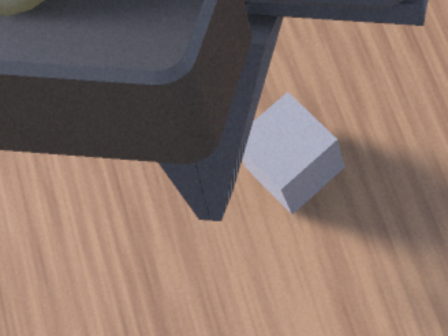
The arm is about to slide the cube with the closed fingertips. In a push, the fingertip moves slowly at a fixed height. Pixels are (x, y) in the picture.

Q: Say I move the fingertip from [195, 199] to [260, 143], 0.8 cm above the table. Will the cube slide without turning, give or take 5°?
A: No.
